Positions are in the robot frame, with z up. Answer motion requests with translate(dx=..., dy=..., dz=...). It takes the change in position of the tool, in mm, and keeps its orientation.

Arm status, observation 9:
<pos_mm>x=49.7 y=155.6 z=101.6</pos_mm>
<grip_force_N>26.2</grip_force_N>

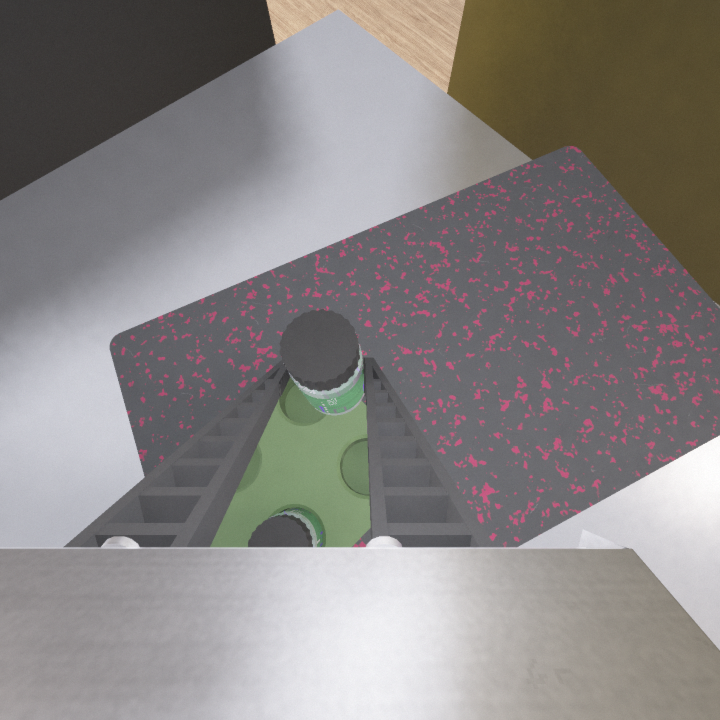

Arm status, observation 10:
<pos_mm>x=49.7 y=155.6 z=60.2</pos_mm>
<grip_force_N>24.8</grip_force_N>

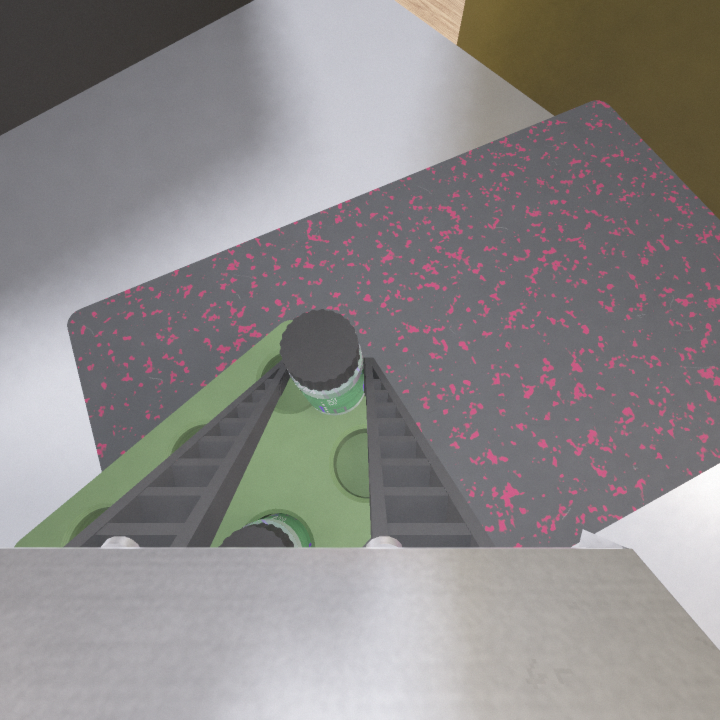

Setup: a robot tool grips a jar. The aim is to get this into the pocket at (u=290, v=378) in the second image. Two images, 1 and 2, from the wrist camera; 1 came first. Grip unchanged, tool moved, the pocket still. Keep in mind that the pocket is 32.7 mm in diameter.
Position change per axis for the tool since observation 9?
x=0.0 y=0.0 z=-41.4
